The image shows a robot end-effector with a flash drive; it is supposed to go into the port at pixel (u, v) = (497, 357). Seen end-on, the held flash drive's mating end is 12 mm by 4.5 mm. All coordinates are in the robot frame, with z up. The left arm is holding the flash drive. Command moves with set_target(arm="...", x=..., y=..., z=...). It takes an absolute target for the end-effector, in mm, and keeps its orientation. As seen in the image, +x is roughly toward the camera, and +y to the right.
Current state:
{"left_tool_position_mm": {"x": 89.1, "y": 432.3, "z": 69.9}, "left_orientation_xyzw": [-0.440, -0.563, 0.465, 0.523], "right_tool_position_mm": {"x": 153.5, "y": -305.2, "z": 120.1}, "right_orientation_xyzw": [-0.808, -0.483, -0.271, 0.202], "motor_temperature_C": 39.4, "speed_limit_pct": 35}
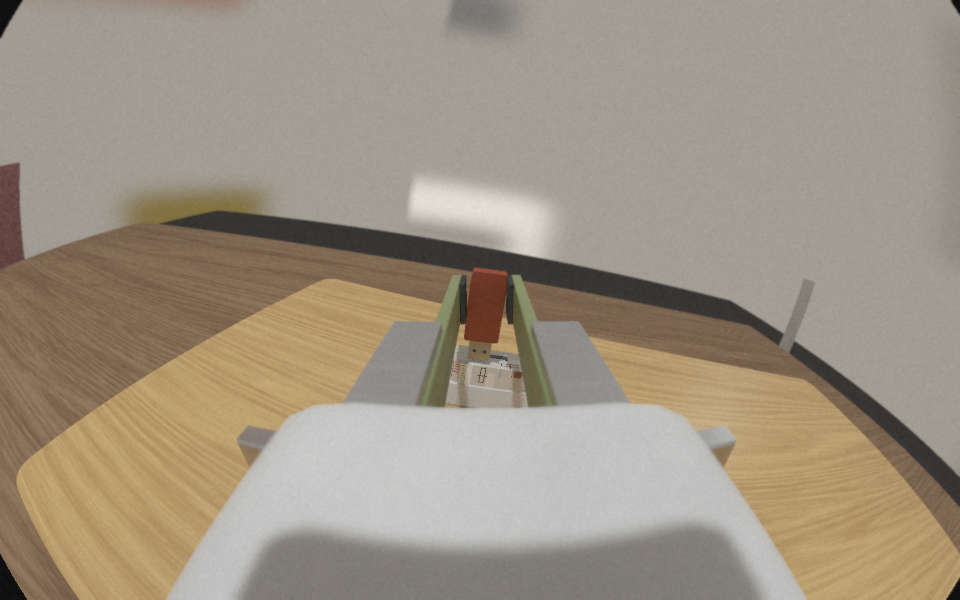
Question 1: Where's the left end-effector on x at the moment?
89.1
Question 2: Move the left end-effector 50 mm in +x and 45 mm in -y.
set_target(arm="left", x=139.1, y=387.3, z=69.9)
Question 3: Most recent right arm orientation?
[-0.808, -0.483, -0.271, 0.202]
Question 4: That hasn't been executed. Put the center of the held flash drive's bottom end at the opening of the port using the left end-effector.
set_target(arm="left", x=79.4, y=443.0, z=67.2)
